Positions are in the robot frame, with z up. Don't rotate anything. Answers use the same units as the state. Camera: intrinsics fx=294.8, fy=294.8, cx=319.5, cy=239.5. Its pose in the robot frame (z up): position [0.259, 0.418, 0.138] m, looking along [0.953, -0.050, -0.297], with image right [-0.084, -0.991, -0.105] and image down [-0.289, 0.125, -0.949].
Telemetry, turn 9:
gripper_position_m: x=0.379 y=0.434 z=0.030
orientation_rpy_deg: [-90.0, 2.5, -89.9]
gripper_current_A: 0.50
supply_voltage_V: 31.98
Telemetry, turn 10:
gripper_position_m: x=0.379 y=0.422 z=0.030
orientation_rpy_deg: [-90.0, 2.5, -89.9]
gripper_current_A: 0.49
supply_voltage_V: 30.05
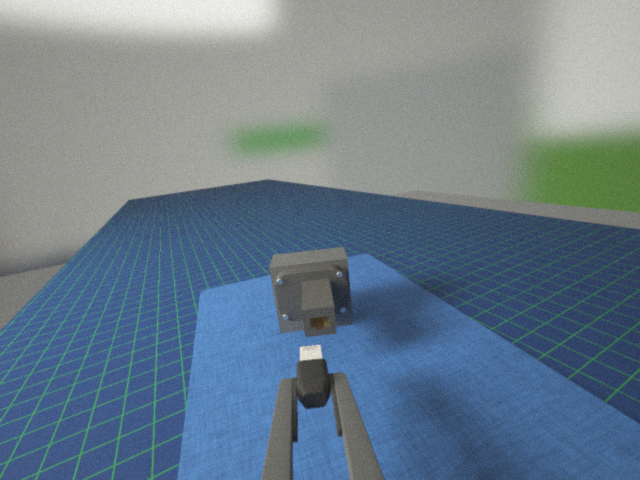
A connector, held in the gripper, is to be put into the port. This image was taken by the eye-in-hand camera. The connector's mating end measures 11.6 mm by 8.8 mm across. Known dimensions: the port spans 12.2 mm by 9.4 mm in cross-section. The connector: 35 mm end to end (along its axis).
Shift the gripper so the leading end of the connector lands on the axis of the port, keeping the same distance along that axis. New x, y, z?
x=0.379 y=0.415 z=0.032
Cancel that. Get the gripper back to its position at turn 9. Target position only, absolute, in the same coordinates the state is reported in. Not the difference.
x=0.379 y=0.434 z=0.030
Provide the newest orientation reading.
[-90.0, 2.5, -89.9]
